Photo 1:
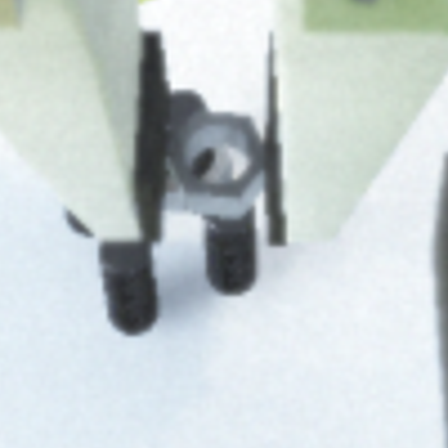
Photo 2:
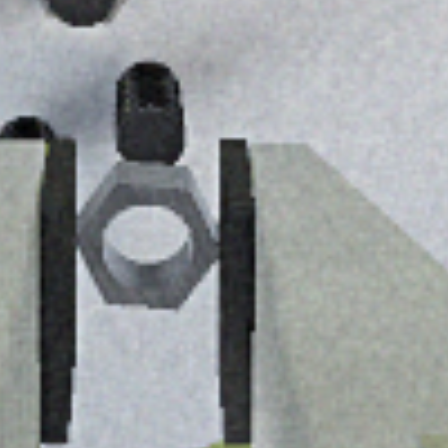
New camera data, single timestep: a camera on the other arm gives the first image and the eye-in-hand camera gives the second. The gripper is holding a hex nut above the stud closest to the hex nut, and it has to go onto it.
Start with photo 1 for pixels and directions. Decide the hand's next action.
Tilt the hex nut's tail end 3 degrees away from the viewer, pivoting on its leading end. Shift the hex nut 0.7 mm to the right and 2.6 mm away from the viewer. Then push it straight on.
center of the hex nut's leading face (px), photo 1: (220, 174)
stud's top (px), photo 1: (228, 208)
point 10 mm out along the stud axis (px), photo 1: (226, 164)
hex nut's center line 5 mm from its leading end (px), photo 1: (218, 154)
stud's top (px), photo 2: (150, 140)
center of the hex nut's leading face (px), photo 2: (147, 221)
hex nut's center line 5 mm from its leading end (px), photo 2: (147, 247)
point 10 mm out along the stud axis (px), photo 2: (152, 177)
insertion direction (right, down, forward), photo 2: [-0.01, -0.14, 0.99]
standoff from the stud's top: 12.6 mm
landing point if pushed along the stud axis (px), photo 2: (145, 172)
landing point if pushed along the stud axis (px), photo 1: (223, 230)

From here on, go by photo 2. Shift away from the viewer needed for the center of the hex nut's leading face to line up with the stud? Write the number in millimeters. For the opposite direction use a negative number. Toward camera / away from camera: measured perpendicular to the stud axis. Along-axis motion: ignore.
-2.7
